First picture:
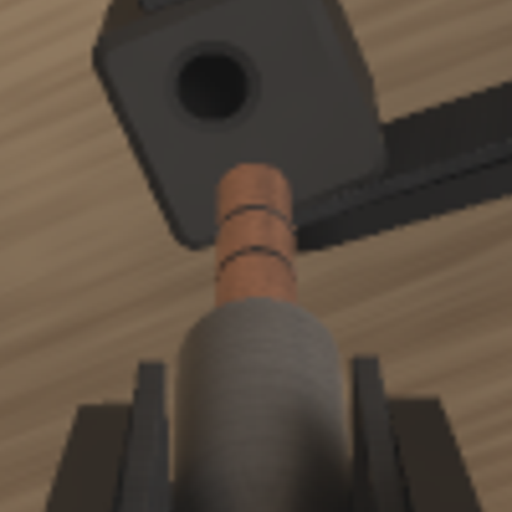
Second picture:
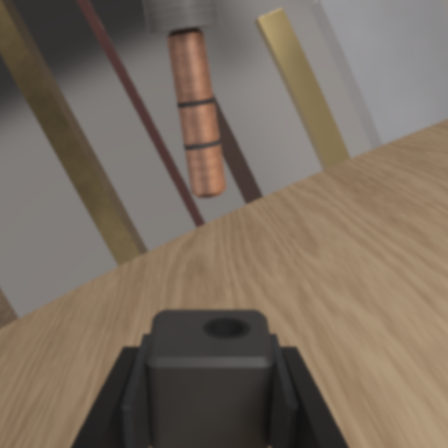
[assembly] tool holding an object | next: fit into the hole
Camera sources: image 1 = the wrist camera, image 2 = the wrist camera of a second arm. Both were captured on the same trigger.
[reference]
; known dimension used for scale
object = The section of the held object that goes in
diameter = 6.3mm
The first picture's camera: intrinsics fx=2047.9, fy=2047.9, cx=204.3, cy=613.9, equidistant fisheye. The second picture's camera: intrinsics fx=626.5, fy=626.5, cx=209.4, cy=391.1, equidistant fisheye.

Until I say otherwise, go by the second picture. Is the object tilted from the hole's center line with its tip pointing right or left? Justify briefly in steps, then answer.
Tip at (209, 195)
30 mm back along its center line: (184, 29)
If it were straight, that would be at (209, 27)
The difference has a component of 25.7 px left
At about 6.02 px/mm, that's 25.7 / 6.02 = 4.3 mm
Its tail end leans asin(4.3 / 30) = 8° that way, so its tip points right
=> right
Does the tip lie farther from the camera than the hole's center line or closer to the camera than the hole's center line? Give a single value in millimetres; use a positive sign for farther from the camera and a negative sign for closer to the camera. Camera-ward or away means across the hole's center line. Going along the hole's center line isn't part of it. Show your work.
The second picture: tip at (209, 195), hole at (226, 328)
The first picture: tip at (253, 191), hole at (212, 87)
Let g be the gap along the axis, d the offset away from the second picture's camera, and s the offset to the right in the second picture
s ≈ -3.4 mm
In the second picture it looks 23.9 mm out along the axis: 0.89 g + 0.46 d + 0.01 s = 23.9
In the first picture it looks 4.5 mm across the axis (right is positive): -0.87 d - 0.49 s = 4.5
Solving: g = 28.6 mm, d = -3.3 mm
=> -3.3
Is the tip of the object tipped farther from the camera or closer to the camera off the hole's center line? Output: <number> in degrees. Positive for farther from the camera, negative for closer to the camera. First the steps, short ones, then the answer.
If it were straight, the object would be seen about 75° from end-on
It's seen about 77° from end-on
Its tail end leans 77 - 75 = 2° farther from the camera, so its tip points closer to the camera
=> -2
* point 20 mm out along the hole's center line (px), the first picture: (206, 142)
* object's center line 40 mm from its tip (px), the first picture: (260, 443)
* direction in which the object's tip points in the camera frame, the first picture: [0.01, -0.61, 0.79]
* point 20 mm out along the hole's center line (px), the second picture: (228, 234)
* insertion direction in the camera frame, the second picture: [0.00, 0.84, 0.54]
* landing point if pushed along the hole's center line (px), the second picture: (209, 335)
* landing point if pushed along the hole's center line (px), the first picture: (256, 105)
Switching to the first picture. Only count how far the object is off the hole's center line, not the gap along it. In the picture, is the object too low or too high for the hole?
It's too low in the picture.
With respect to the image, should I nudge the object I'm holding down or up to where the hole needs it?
up
